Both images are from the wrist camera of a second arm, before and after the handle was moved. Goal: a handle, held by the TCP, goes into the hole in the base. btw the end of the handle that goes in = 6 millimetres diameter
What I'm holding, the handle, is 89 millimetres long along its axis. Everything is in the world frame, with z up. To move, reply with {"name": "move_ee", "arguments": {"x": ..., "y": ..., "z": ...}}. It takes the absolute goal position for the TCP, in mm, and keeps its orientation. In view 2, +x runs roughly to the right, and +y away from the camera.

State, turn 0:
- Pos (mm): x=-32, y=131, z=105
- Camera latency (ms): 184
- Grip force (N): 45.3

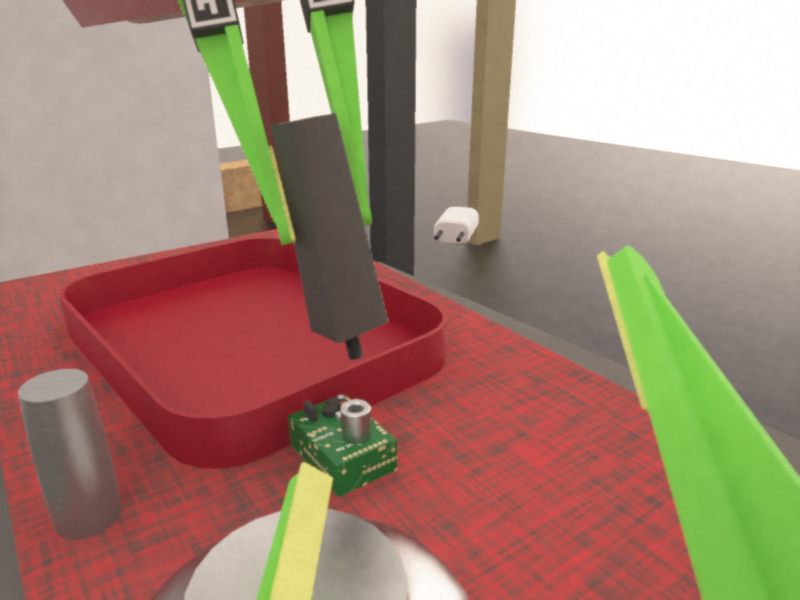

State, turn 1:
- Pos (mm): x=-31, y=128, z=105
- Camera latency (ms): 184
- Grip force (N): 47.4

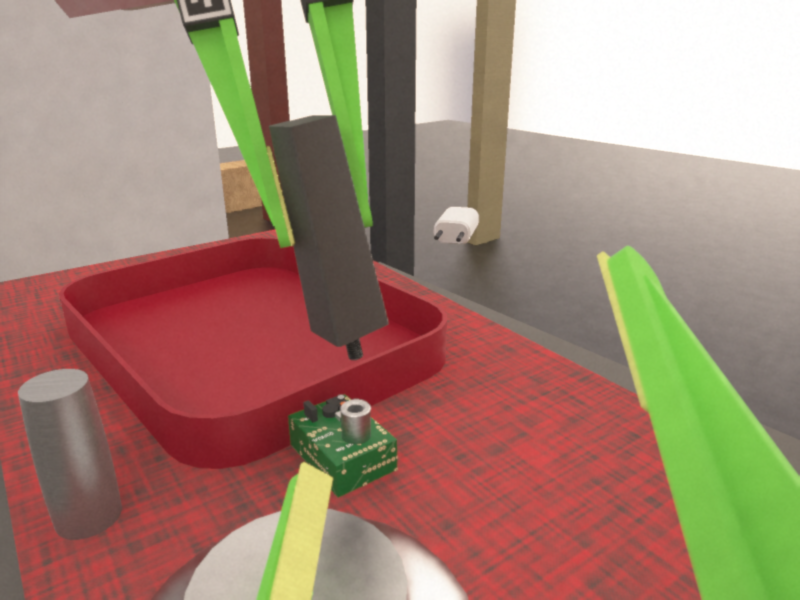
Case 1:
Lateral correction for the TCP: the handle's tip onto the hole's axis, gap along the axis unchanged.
{"name": "move_ee", "arguments": {"x": -33, "y": 133, "z": 105}}
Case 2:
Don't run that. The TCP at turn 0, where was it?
x=-32, y=131, z=105
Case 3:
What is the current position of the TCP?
x=-31, y=128, z=105
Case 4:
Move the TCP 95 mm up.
{"name": "move_ee", "arguments": {"x": -31, "y": 128, "z": 200}}
